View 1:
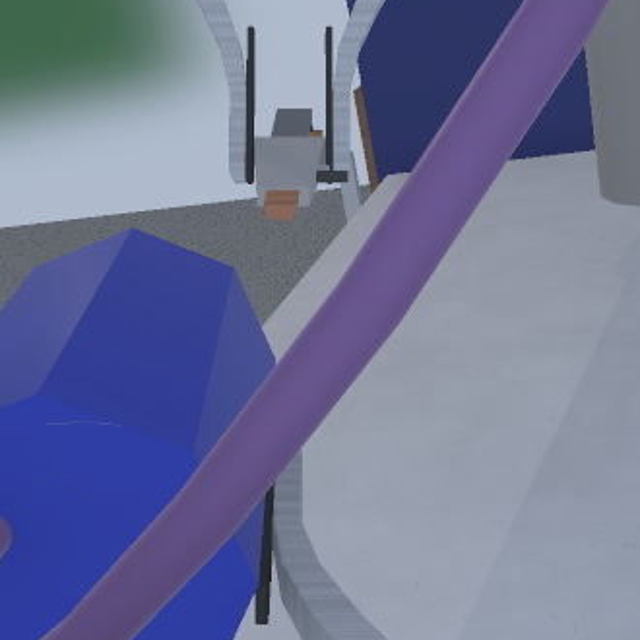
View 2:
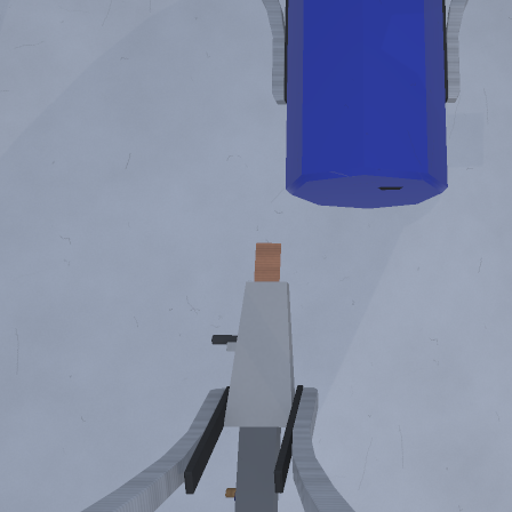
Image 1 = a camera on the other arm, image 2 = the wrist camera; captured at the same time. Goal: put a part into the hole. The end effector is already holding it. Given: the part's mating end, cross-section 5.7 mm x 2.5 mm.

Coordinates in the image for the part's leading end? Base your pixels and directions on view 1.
[280, 212]
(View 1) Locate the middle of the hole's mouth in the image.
[98, 321]
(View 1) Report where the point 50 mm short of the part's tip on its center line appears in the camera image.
[292, 137]
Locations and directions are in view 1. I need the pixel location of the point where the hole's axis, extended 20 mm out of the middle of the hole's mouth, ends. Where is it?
[121, 278]
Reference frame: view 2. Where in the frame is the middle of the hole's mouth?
[390, 188]
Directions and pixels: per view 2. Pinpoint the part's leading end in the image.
[269, 244]
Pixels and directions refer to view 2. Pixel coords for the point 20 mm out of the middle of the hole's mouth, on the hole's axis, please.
[391, 267]
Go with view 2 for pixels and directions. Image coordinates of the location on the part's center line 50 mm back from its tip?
[258, 479]
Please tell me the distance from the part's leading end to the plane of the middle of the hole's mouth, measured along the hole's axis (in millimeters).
15.6 mm
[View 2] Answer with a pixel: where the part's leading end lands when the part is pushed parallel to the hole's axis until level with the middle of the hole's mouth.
[271, 176]
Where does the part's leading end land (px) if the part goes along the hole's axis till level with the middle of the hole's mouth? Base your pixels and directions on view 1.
[277, 240]
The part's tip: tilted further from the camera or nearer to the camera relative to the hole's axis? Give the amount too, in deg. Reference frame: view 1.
further, 3°
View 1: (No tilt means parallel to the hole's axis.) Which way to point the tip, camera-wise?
Toward the camera.
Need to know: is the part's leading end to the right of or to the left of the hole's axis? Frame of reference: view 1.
right
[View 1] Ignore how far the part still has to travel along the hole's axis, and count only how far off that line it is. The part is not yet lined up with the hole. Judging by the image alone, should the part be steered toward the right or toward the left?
Toward the left
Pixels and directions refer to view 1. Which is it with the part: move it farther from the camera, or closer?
Move it farther from the camera, 21.3 mm.
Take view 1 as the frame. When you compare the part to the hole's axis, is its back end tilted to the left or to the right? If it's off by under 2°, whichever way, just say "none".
none
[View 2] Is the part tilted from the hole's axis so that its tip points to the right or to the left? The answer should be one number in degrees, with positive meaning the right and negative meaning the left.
+1
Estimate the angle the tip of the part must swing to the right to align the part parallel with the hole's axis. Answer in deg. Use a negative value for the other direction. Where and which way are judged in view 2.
-1
